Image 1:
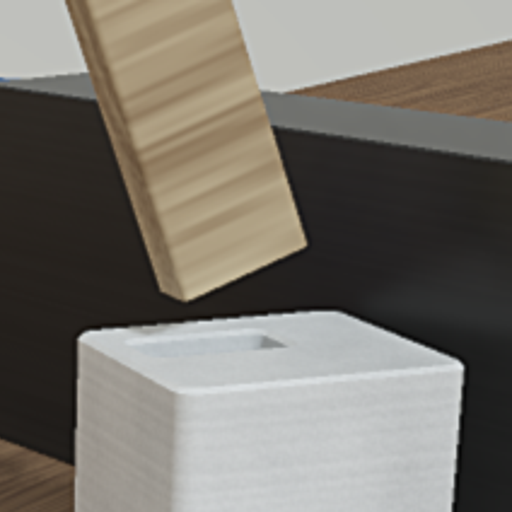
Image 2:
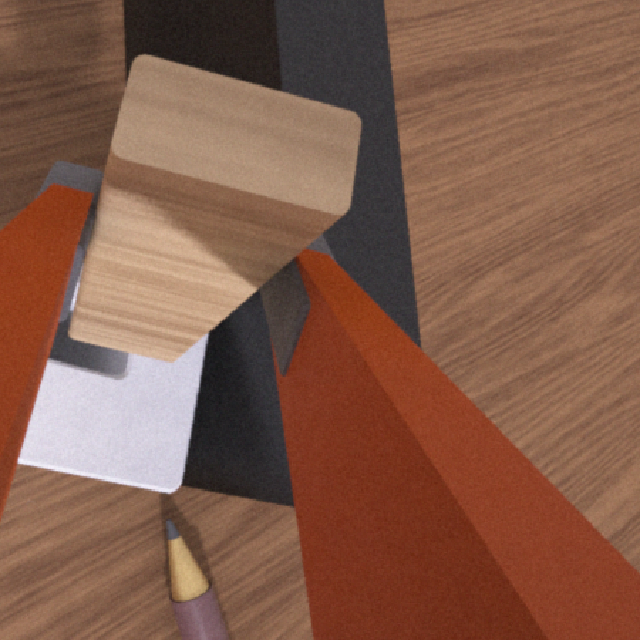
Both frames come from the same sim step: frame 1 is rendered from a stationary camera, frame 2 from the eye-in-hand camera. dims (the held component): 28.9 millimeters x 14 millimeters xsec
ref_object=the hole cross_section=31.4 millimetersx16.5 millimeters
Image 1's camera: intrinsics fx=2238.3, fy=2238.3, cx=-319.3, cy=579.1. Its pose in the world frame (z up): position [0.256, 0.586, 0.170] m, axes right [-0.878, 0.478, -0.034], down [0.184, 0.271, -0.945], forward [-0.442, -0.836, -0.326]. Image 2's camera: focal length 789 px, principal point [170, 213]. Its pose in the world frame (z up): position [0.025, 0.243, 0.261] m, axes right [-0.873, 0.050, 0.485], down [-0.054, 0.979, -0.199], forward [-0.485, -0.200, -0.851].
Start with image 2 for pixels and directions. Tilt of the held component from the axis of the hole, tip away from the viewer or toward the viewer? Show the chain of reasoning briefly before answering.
Tip at [127, 324]
50 mm back along its center line: [155, 278]
If it were straight, that would be at [234, 305]
The difference has a component of 64.5 px toward the viewer
At about 4.18 px/mm, that's 64.5 / 4.18 = 15.4 mm
Its tail end leans asin(15.4 / 50) = 18° that way, so its tip points away from the viewer
Final answer: away
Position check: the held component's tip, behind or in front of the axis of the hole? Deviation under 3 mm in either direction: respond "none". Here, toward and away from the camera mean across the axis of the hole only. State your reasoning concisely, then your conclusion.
Image 2: tip at [127, 324], hole at [81, 335]
Image 1: tip at [233, 267], hole at [209, 342]
Let g be the gap along the axis, d the offset away from image 2's camera, and s the offset downward in image 2
s ≈ -0.5 mm
In image 2 it looks 12.3 mm out along the axis: 0.39 g + 0.92 d = 12.3
In image 1 it looks 15.8 mm out along the axis: 0.97 g + 0.17 d - 0.15 s = 15.8
Solving: g = 15.0 mm, d = 7.0 mm
Final answer: behind
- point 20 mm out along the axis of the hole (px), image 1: [213, 248]
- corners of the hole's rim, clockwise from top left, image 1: [124, 340], [260, 328], [296, 345], [156, 357]
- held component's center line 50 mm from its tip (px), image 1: [161, 43]
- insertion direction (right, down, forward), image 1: [0.03, 0.94, 0.33]
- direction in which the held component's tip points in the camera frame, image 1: [0.38, 0.86, 0.35]
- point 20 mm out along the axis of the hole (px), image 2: [112, 329]
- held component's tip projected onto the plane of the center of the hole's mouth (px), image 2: [104, 329]
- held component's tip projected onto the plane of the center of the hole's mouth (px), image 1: [229, 337]
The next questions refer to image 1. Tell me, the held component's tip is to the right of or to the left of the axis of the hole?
right
